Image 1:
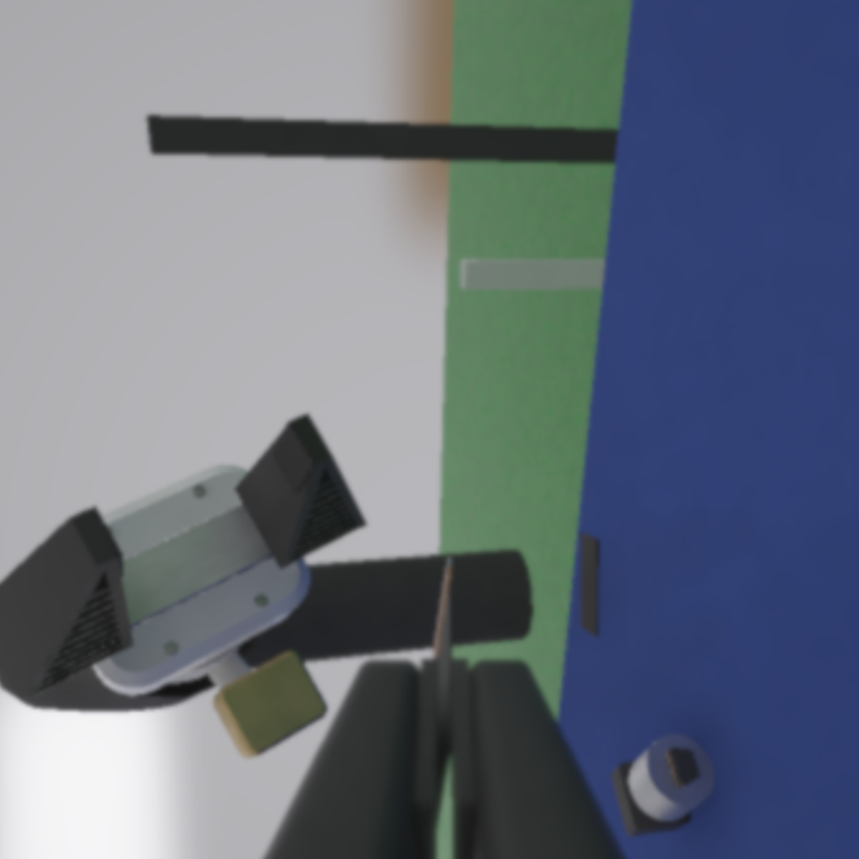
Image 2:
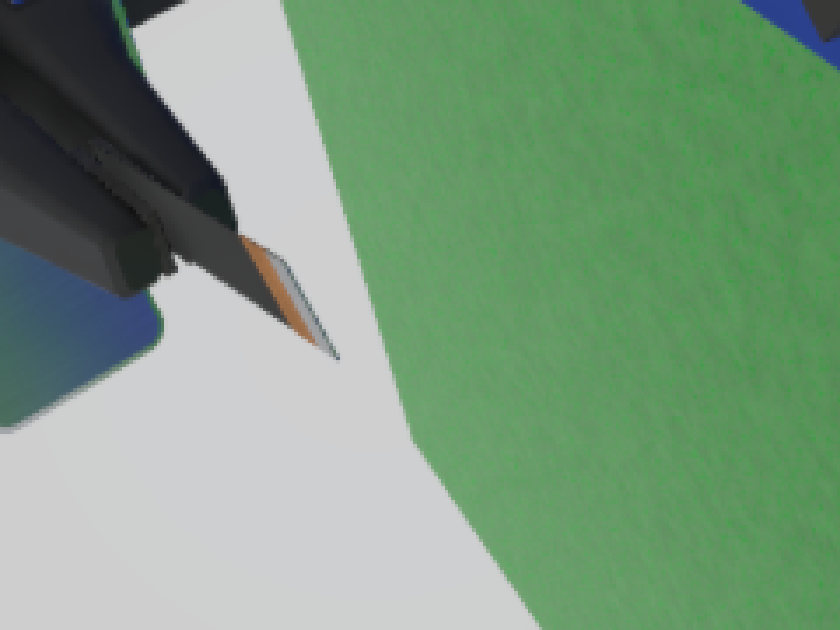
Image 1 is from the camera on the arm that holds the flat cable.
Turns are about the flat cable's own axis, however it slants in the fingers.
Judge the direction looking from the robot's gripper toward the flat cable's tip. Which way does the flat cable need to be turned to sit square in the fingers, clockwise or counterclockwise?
Counterclockwise
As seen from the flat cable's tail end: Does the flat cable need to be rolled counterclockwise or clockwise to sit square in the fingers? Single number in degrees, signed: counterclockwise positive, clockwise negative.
8.3
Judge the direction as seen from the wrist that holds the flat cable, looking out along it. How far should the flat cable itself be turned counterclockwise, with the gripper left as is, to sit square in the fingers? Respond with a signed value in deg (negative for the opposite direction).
8.3
